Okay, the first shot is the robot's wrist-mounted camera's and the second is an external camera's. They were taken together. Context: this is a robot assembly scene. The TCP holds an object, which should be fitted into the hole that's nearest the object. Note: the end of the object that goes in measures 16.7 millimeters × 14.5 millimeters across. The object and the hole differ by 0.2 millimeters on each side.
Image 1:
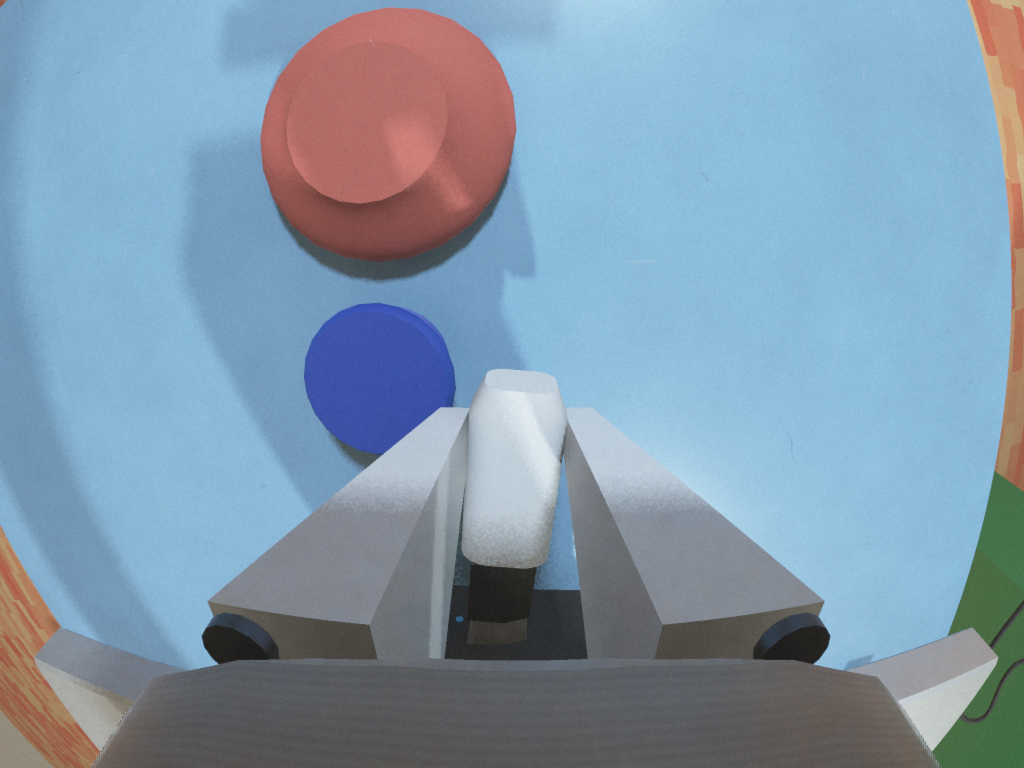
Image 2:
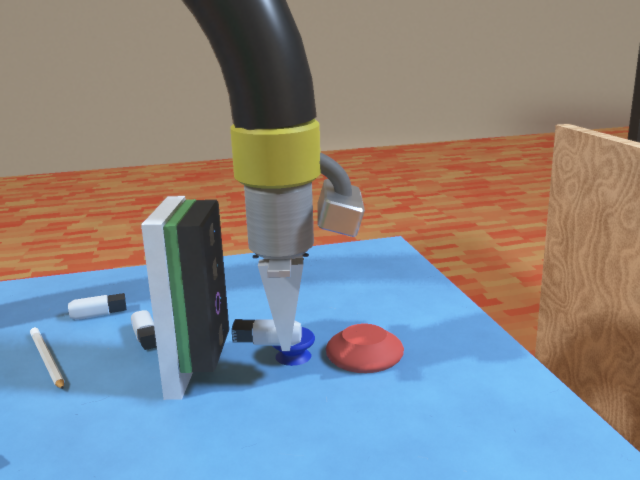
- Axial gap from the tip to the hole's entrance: 11.3 mm
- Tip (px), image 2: (233, 331)
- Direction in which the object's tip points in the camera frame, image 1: [-0.09, 0.95, 0.29]
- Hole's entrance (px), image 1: (498, 622)
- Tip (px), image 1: (499, 600)
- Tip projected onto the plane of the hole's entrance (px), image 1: (498, 631)
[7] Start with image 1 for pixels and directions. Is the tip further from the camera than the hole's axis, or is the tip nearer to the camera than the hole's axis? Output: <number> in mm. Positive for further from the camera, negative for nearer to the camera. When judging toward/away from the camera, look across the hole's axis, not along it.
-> -3.4
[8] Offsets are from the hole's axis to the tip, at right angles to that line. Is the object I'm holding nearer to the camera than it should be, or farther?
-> It's nearer than it should be.
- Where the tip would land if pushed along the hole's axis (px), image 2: (220, 332)
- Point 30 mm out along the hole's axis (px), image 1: (500, 532)
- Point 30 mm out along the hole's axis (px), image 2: (255, 335)
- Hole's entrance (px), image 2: (220, 335)
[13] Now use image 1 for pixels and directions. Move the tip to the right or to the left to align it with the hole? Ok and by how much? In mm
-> 0.1 mm left
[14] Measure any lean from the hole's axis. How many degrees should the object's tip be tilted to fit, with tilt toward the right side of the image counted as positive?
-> 3°
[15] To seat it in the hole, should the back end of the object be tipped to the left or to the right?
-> left
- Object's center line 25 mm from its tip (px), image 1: (507, 518)
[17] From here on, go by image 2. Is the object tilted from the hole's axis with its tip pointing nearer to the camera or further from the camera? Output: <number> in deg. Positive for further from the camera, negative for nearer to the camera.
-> 3
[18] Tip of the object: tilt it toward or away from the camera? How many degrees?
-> Toward, 3°
